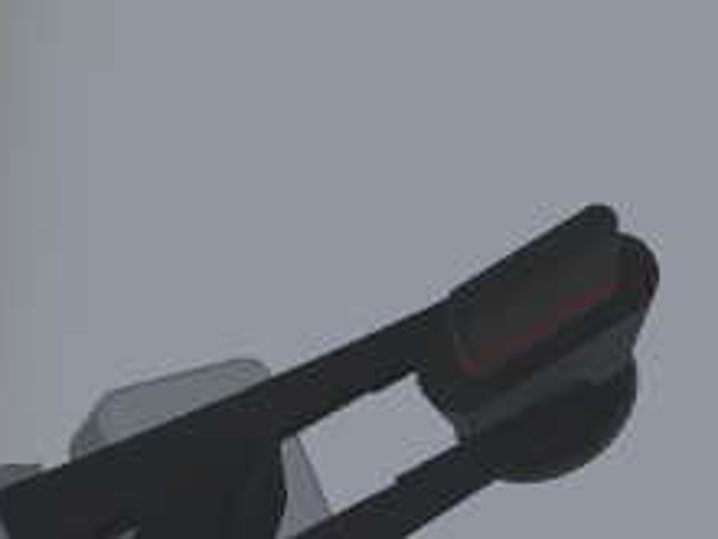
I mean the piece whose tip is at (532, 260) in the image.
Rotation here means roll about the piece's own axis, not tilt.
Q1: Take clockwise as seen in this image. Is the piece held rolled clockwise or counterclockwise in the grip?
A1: counterclockwise

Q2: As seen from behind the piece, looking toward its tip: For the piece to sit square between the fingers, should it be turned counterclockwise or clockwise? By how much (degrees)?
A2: 9.4° counterclockwise

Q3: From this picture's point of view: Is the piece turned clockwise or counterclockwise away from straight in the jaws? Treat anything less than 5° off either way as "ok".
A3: counterclockwise

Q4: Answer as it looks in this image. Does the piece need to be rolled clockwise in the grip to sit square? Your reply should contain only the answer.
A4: yes
